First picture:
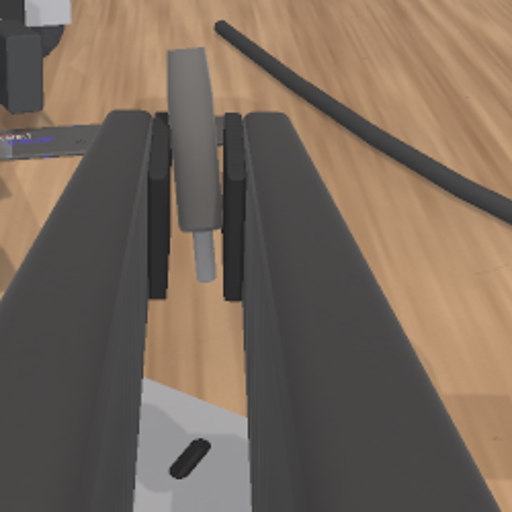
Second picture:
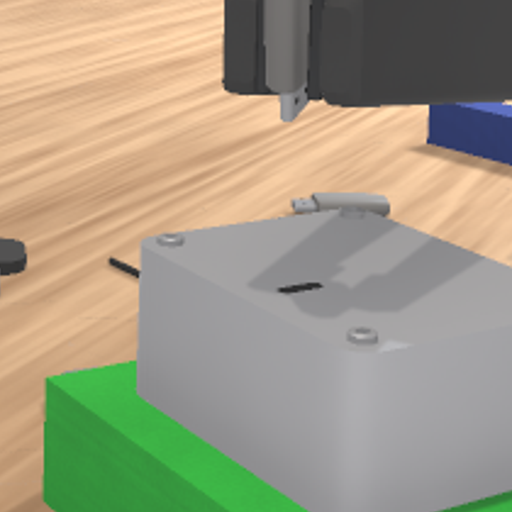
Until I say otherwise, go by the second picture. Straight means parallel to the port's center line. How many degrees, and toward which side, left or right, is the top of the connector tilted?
3 degrees, left
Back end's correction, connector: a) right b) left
a
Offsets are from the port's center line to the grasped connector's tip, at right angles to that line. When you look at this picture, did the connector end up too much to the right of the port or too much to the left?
left
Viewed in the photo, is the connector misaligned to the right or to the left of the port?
Left
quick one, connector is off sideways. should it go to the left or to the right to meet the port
to the right
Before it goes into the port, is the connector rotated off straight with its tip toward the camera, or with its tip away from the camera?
It's rotated with its tip away from the camera.
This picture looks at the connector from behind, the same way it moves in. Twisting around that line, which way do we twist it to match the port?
Clockwise.
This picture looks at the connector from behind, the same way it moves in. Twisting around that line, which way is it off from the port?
Counterclockwise.
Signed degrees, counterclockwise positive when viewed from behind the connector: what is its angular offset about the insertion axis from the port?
+30
